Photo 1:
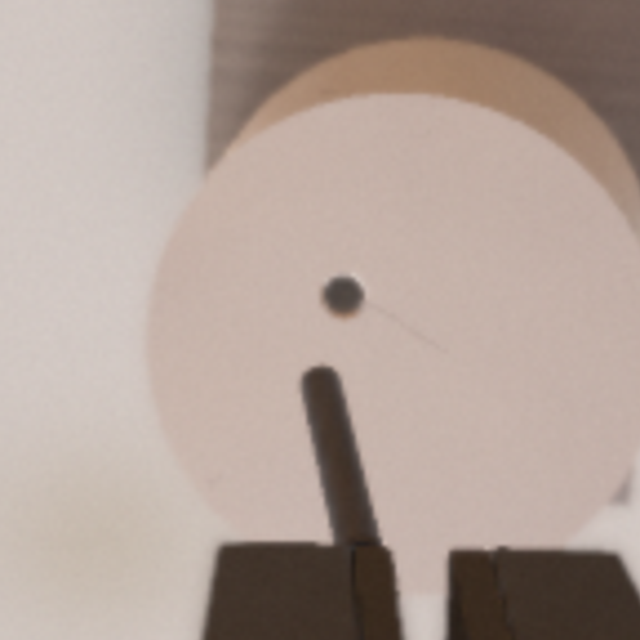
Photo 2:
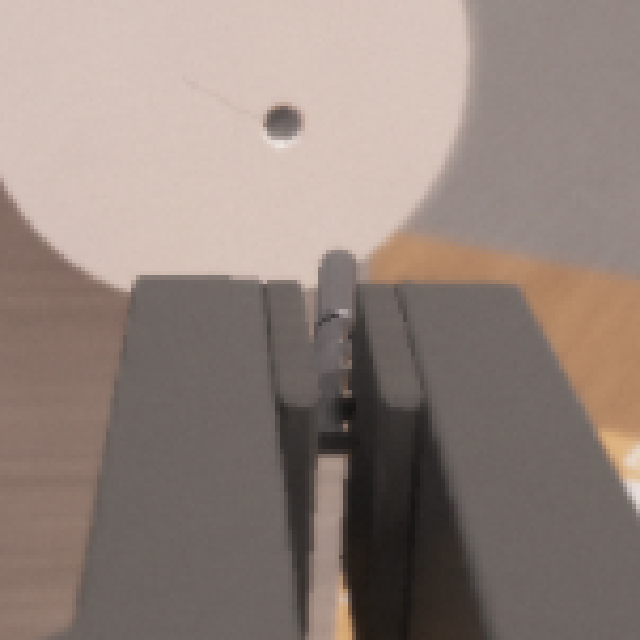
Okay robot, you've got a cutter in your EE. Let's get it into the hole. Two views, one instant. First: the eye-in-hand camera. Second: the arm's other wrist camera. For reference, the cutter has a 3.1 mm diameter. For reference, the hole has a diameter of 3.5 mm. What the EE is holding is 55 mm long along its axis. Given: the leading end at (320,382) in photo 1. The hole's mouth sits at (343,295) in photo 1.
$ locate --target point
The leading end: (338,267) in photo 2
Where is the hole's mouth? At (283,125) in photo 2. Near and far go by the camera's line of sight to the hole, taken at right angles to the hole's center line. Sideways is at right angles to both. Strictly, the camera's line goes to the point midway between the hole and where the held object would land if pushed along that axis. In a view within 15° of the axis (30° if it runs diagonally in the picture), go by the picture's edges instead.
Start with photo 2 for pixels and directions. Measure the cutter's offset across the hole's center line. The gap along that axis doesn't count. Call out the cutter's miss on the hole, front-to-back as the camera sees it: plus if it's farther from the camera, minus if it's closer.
+0.7 mm
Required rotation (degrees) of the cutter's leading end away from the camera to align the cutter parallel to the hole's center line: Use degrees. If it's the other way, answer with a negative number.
-16
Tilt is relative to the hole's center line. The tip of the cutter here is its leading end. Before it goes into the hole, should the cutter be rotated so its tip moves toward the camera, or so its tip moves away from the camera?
It should be rotated so its tip moves toward the camera.
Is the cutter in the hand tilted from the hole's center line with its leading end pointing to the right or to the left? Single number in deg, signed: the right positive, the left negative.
+5
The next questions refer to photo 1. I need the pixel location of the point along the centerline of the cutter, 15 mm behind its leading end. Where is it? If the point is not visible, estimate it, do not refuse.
(343,482)
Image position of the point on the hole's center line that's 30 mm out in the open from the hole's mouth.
(304,394)
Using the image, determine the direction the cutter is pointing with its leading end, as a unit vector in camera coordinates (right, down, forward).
[-0.13, -0.48, 0.87]
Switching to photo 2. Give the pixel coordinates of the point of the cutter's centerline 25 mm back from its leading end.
(335,331)
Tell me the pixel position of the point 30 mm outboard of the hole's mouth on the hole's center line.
(350,234)
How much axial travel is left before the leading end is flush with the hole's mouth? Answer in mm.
32.7 mm
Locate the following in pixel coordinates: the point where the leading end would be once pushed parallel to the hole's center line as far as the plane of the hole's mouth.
(266,143)
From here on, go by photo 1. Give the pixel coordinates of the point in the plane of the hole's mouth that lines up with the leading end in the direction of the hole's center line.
(361,276)
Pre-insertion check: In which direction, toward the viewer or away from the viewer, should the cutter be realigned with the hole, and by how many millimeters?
Away from the viewer, 2.1 mm
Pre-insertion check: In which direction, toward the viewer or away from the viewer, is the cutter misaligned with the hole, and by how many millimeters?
Toward the viewer, 2.1 mm
